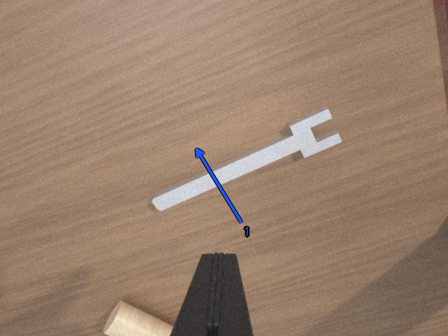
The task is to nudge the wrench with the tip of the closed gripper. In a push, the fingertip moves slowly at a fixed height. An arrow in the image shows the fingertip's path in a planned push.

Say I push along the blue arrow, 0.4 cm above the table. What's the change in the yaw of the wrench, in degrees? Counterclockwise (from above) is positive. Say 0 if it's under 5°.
-27
